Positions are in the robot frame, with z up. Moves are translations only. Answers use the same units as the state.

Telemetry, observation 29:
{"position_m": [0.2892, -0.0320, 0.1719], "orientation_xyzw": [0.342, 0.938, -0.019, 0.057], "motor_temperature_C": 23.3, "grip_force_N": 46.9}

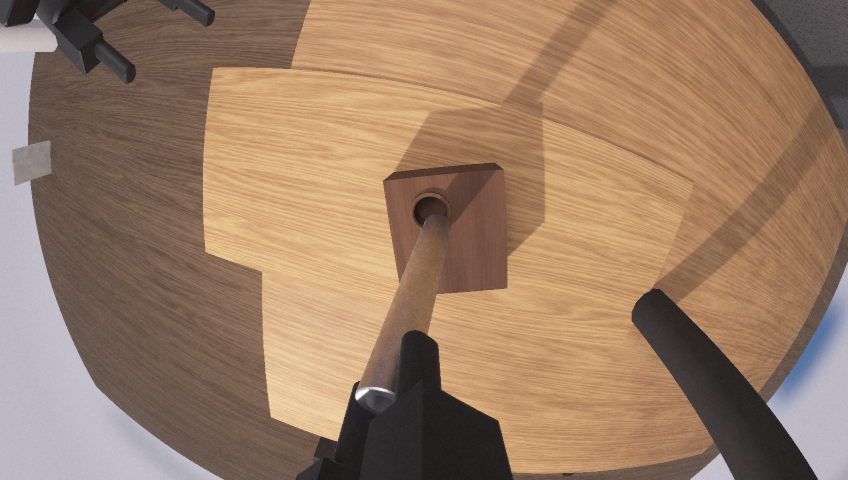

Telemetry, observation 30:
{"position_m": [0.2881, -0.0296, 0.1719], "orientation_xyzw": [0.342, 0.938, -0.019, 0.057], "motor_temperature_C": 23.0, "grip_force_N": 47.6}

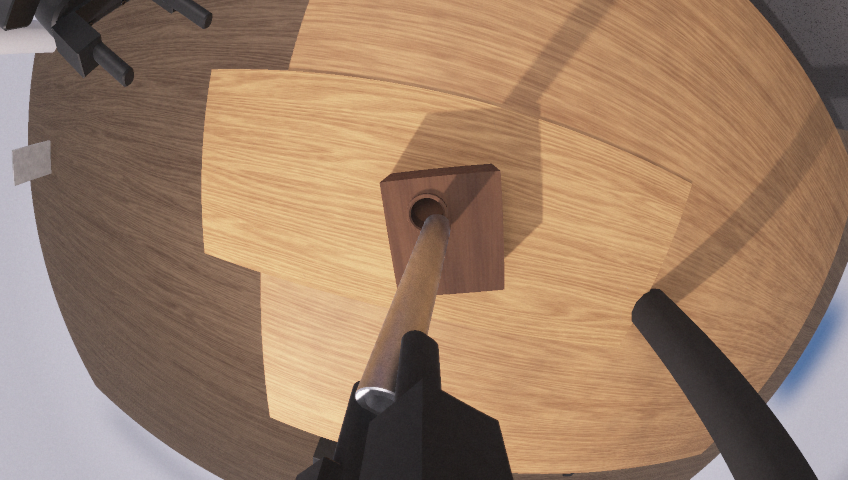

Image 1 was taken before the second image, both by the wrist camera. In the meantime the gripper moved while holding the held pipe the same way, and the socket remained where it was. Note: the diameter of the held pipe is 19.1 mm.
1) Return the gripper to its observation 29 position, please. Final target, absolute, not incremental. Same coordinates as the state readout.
[0.2892, -0.0320, 0.1719]
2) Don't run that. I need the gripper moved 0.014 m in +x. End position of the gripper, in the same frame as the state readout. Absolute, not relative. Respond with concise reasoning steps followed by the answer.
Now at [0.2881, -0.0296, 0.1719]
Move by [0.0140, 0.0000, 0.0000]
x: 0.2881 + 0.0140 = 0.3021
y: -0.0296 + 0.0000 = -0.0296
z: 0.1719 + 0.0000 = 0.1719
Final answer: [0.3021, -0.0296, 0.1719]
